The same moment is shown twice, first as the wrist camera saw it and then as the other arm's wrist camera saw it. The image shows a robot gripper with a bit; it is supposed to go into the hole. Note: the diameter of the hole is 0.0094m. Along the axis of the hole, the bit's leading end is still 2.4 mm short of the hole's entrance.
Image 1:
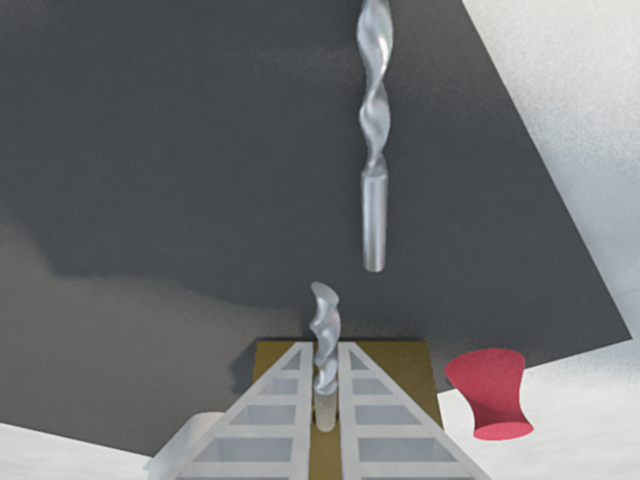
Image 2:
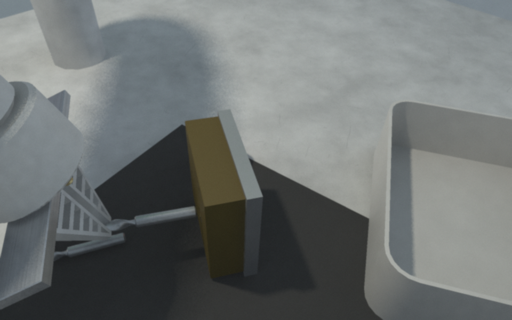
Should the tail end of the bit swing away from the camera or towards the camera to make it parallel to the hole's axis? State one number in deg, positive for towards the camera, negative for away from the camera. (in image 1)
-2

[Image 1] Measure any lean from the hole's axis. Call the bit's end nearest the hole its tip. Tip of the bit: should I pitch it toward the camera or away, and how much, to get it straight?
Toward, 2°

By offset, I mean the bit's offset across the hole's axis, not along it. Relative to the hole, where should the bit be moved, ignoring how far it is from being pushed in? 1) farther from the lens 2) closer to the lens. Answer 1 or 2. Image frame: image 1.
1

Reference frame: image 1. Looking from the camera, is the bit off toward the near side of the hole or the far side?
Near side
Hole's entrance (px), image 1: (324, 413)
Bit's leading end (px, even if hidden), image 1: (325, 422)
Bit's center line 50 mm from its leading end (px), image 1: (325, 364)
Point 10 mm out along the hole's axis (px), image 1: (324, 403)
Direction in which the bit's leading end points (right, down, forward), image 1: [0.00, 0.65, 0.76]
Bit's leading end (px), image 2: (195, 211)
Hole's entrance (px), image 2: (200, 214)
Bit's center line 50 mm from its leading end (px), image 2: (114, 225)
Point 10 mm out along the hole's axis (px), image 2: (184, 217)
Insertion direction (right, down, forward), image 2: [0.96, -0.16, 0.21]
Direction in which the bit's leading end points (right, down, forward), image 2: [0.96, -0.14, 0.23]
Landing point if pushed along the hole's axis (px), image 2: (199, 210)
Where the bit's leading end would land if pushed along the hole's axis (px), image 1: (325, 424)
